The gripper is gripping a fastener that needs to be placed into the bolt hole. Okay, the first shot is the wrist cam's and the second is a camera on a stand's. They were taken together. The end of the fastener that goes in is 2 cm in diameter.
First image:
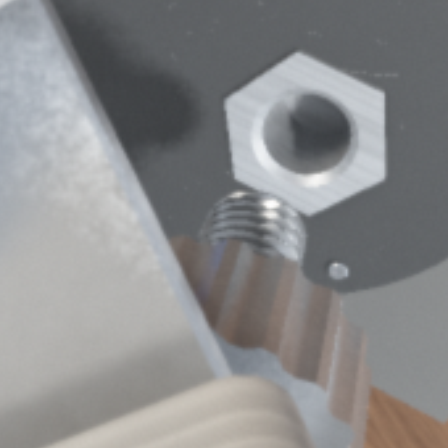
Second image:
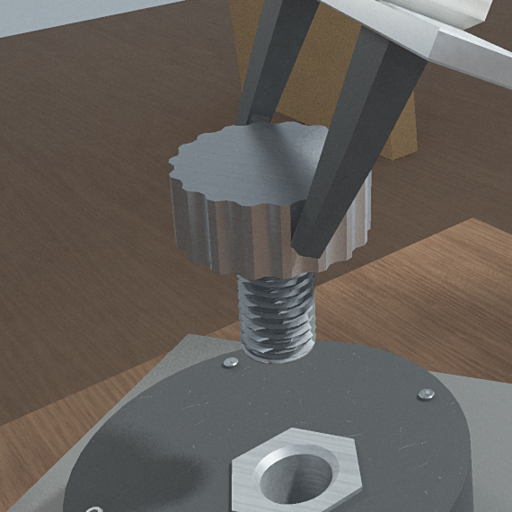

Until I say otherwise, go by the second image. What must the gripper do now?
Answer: Tilt the fastener's rear end 5° left and 4° away from the camera, pivoting on its tip. Move the fastener 1 mm toward the camera. Then push it straight in.
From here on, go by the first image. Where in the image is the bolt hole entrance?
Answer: [303, 139]
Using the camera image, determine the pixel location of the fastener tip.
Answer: [254, 231]
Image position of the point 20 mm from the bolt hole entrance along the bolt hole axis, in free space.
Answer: [282, 181]
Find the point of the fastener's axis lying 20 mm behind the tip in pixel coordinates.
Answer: [234, 297]
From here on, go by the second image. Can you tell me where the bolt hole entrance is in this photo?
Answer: [295, 472]
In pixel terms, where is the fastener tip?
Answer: [278, 343]
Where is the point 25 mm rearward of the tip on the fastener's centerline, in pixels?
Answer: [275, 263]
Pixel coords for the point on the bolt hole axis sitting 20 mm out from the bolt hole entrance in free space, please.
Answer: [287, 415]
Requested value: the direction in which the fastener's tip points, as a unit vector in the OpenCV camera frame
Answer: [-0.05, 0.90, 0.43]
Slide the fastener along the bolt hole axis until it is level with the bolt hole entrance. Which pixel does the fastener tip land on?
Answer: [296, 469]
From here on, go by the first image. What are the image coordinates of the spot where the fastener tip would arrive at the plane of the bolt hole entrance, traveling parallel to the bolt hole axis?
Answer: [304, 134]
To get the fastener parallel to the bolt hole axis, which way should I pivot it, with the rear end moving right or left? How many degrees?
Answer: left, 6°
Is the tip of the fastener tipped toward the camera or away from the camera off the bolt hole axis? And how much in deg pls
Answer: toward, 1°
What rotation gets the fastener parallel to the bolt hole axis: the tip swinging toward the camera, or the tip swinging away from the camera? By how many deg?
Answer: away, 1°
